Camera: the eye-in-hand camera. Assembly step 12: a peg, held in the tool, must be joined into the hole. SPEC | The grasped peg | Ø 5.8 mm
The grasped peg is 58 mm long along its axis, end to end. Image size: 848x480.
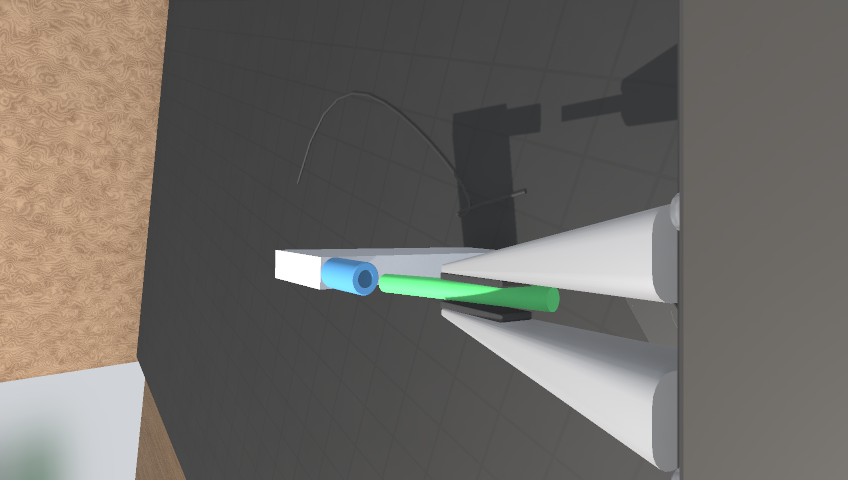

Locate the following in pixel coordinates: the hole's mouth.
[365, 278]
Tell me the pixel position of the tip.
[385, 282]
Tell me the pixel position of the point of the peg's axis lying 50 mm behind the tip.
[522, 296]
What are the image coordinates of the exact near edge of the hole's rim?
[358, 277]
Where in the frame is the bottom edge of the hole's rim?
[363, 288]
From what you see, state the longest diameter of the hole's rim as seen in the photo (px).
18 px
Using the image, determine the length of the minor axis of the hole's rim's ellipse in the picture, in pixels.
15 px
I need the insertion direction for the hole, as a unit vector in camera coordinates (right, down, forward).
[-0.68, -0.06, 0.73]
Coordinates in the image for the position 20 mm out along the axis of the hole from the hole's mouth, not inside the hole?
[404, 286]
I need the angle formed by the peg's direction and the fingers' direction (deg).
17.3°
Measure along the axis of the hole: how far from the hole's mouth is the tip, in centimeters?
1.09 cm
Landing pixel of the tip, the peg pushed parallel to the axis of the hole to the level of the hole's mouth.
[365, 278]
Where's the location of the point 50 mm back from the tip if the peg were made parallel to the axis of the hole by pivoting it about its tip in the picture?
[516, 309]
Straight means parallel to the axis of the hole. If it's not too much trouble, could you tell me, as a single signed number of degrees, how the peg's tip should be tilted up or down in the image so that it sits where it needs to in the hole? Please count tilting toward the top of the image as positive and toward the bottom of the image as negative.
+3.7°
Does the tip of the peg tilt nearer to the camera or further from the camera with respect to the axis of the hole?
nearer
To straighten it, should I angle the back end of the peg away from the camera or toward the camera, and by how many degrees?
Toward the camera, 2.0 degrees
